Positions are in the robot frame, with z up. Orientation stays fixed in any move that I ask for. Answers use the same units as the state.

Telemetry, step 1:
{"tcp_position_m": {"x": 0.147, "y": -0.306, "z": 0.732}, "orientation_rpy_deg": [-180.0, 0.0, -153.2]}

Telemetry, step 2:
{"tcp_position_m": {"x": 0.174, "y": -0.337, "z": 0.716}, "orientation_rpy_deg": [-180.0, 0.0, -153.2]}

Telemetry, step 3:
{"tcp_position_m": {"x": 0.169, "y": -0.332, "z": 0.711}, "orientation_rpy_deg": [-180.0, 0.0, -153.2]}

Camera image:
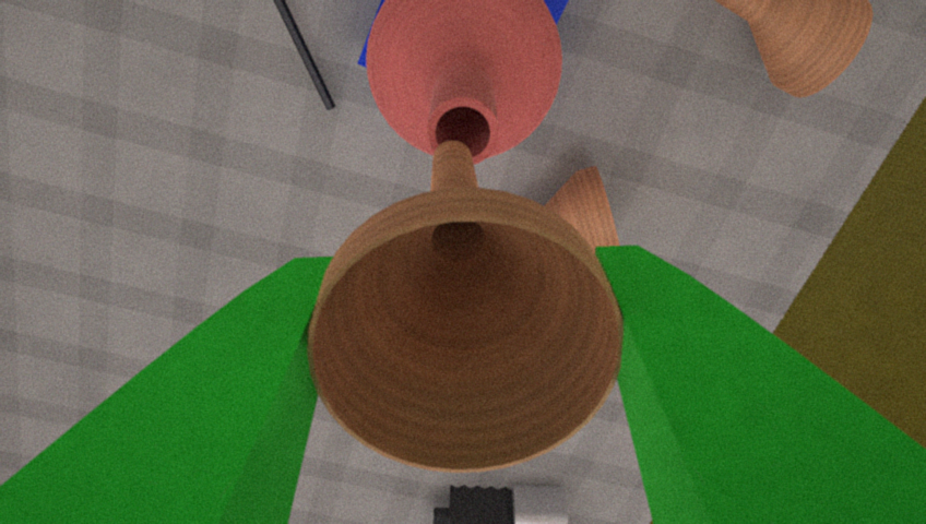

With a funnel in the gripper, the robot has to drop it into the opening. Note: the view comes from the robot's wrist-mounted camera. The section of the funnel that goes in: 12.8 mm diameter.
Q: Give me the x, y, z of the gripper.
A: {"x": 0.169, "y": -0.332, "z": 0.711}
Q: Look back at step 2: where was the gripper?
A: {"x": 0.174, "y": -0.337, "z": 0.716}
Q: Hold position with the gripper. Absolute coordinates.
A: {"x": 0.169, "y": -0.332, "z": 0.711}
